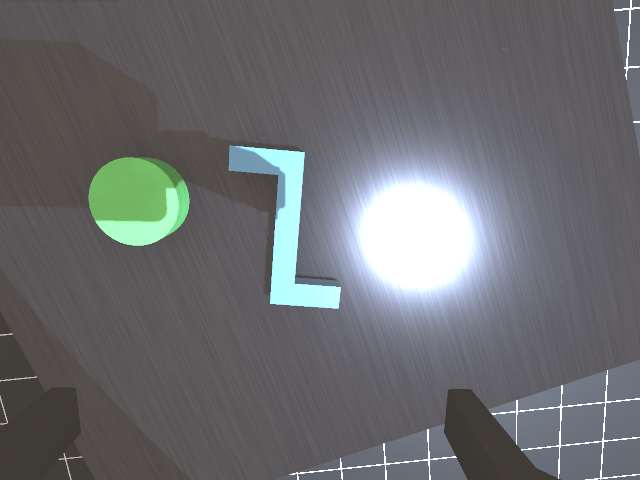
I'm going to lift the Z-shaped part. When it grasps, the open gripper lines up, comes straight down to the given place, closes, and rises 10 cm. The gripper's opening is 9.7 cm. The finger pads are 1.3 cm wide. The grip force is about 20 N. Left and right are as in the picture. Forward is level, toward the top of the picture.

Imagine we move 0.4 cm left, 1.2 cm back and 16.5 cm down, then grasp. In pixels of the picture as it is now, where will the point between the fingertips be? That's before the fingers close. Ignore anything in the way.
(285, 273)

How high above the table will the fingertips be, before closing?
0.7 cm

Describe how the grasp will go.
It's held firmly, and lifts cleanly.
